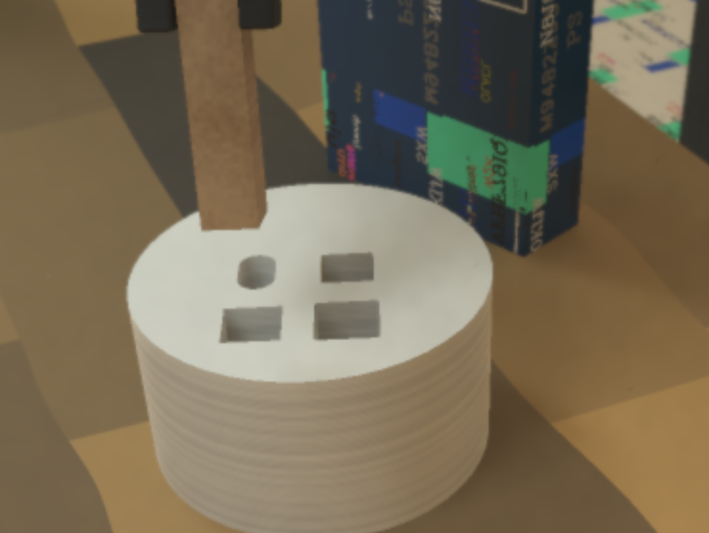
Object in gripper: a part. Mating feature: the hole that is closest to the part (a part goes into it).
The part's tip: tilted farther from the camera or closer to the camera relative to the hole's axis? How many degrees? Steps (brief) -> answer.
If it were straight, the part would be seen about 61° from end-on
It's seen about 72° from end-on
Its top leans 72 - 61 = 11° farther from the camera, so its tip points closer to the camera
So: Closer, 11°

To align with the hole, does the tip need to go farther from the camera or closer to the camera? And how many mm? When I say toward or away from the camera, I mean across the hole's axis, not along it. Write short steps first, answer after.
Tip at (235,220), hole at (251,324)
Gap along the axis ≈ 28.4 mm
Pushed straight in, it lands at (249,339)
Its miss has a component of 14.4 px closer to the camera
Scale that way ≈ 2.66 px/mm
Offset = 14.4 / 2.66 = 5.4 mm
So: Farther, 5.4 mm

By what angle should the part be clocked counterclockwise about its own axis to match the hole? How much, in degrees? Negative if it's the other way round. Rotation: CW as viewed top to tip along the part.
+5

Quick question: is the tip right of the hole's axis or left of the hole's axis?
Left
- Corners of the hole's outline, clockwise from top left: (223,308), (282,306), (280,340), (219,343)
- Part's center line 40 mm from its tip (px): (213,9)
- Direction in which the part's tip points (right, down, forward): [0.08, 0.88, 0.47]
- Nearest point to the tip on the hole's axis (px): (237,206)
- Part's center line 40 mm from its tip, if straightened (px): (211,22)
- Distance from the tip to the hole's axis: 5.5 mm
